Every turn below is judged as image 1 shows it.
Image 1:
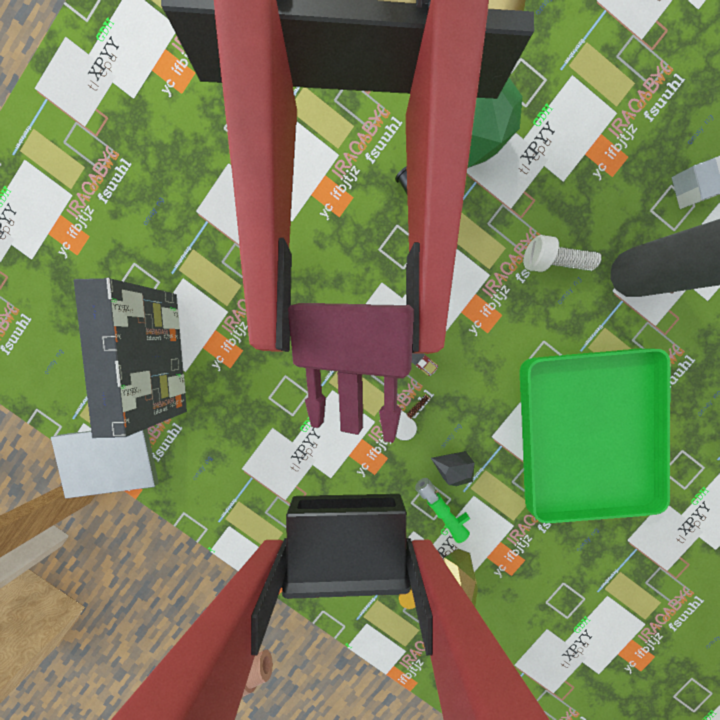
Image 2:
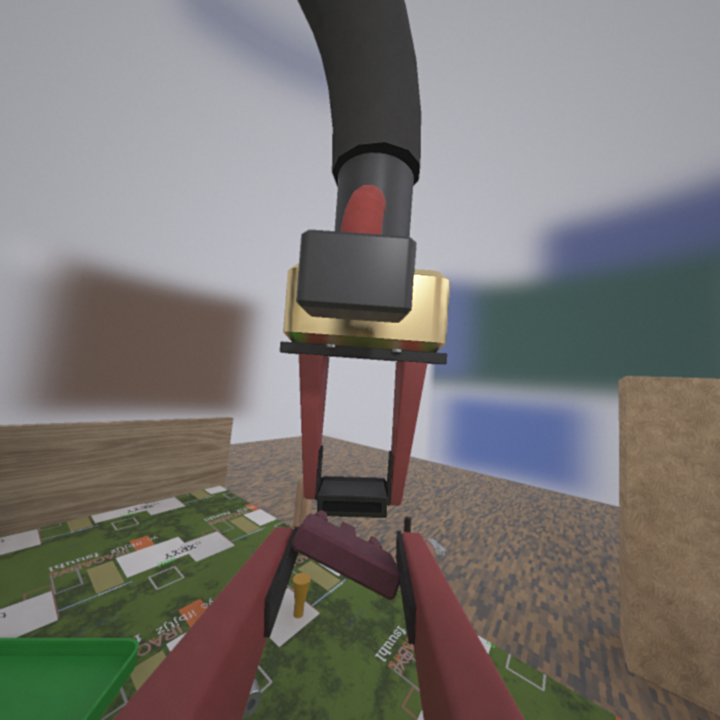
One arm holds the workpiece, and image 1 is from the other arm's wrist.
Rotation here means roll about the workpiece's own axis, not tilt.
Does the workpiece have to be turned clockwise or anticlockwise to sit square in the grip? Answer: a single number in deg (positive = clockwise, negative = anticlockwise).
-22
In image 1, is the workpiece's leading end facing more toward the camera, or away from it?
Away
